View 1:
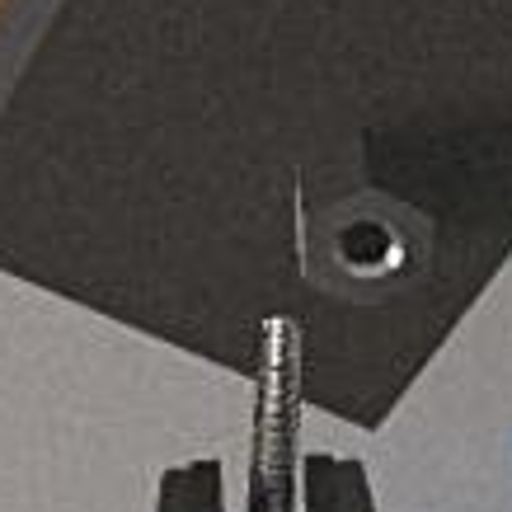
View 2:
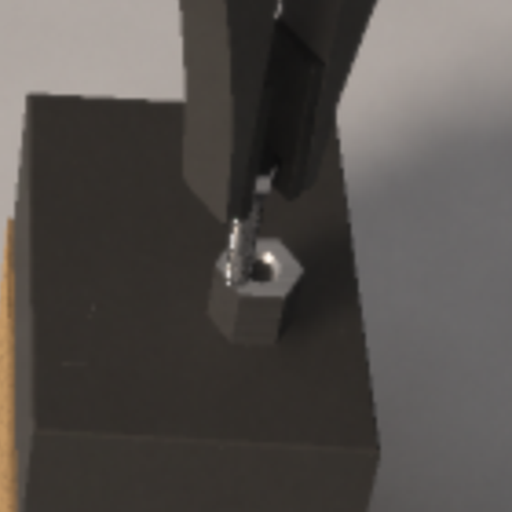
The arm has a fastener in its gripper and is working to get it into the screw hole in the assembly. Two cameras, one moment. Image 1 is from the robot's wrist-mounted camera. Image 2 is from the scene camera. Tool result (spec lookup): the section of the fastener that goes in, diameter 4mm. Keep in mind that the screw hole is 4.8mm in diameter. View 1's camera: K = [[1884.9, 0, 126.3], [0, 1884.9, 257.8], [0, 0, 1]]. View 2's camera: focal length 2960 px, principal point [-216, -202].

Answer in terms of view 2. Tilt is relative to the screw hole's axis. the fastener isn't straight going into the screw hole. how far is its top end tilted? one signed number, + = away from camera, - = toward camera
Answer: -8°

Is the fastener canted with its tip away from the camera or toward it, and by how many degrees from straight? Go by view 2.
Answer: Tip away from the camera, 8°

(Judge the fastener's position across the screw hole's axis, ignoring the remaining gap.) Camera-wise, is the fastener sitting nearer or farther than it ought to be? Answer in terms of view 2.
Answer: nearer

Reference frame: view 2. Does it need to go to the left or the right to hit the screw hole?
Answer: right

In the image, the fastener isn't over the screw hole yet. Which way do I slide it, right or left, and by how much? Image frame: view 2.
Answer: Right, 2.9 mm
